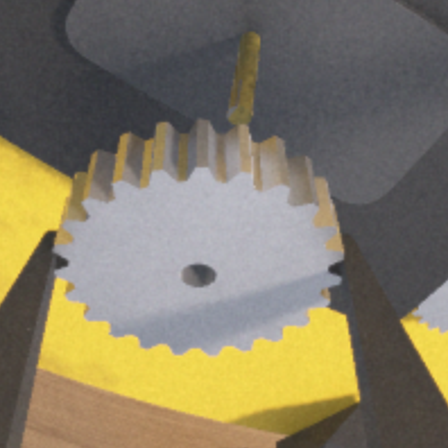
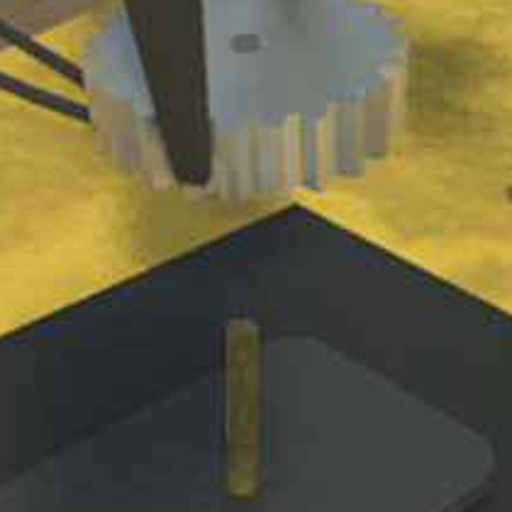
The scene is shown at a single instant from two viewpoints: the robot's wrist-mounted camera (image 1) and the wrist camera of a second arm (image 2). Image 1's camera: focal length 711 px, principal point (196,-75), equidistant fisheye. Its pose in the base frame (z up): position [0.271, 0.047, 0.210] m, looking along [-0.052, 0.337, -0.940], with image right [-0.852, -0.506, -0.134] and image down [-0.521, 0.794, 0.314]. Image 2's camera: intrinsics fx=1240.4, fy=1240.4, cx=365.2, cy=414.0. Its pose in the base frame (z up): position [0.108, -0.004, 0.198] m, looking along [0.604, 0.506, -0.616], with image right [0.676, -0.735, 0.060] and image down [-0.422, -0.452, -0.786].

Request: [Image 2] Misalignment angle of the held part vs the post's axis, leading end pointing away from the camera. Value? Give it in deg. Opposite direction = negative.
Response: 6

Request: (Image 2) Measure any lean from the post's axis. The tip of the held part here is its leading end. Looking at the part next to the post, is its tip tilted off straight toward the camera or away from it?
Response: Its tip is tilted off away from the camera.
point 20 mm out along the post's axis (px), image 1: (231,169)
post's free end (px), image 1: (239,115)
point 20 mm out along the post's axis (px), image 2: (241,228)
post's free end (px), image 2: (242,327)
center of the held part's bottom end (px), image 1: (199,226)
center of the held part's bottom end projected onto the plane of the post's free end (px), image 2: (249,315)

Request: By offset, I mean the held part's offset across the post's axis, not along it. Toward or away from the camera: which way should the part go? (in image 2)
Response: Toward the camera

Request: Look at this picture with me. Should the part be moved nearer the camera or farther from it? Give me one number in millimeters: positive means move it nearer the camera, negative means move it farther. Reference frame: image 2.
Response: +3.9 mm
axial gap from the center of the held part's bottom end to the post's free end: 38.4 mm
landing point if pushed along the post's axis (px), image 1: (221,113)
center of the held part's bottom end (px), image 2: (250,115)

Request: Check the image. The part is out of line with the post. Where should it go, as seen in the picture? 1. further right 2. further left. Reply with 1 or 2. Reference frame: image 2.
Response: 2

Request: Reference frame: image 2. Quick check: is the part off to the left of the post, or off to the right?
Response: It's off to the right.
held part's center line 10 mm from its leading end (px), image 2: (246,57)
